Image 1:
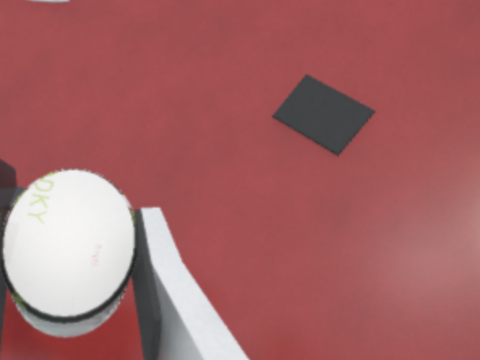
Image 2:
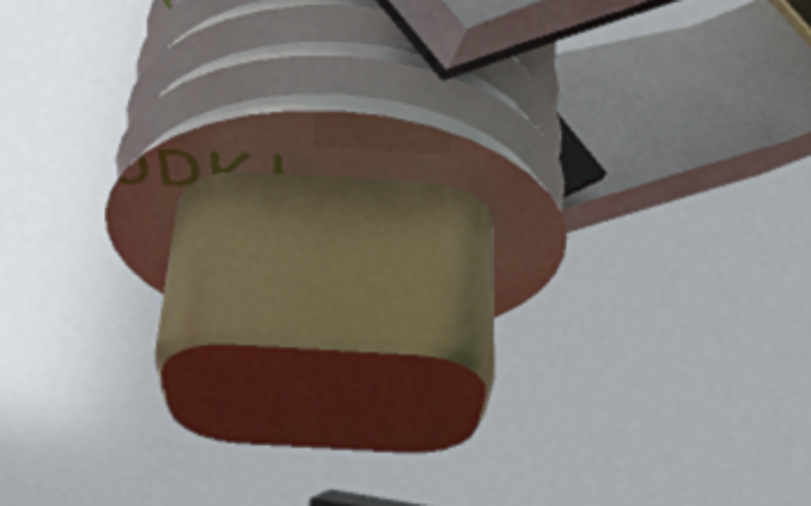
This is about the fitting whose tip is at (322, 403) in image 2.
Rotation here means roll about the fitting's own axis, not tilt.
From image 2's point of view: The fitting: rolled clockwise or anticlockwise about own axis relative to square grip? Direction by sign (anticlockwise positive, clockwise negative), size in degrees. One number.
13
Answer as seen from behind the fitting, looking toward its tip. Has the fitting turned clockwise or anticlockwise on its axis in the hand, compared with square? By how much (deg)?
13° clockwise
